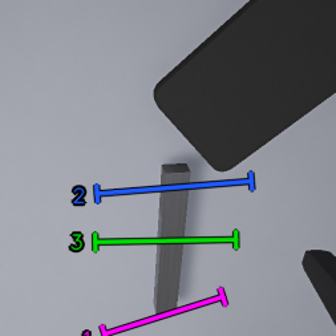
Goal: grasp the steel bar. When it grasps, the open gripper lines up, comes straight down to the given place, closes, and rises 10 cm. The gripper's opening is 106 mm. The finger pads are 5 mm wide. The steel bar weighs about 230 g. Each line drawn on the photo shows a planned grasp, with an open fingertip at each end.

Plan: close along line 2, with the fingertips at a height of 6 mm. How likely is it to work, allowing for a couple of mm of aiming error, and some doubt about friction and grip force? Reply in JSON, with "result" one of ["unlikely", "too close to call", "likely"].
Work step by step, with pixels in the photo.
Open fingertips: (97, 193) and (251, 181)
Way in: clear.
The fingers overlap it by 7 mm from their tips.
Width at the pads: 16 mm
Once gripped, the pads press on it head-on.
Weight: about 230 g
Center of mass: (169, 246), 50 mm horizontally from the middle of where it's gripped
The pads can hold that.
Answer: {"result": "likely"}
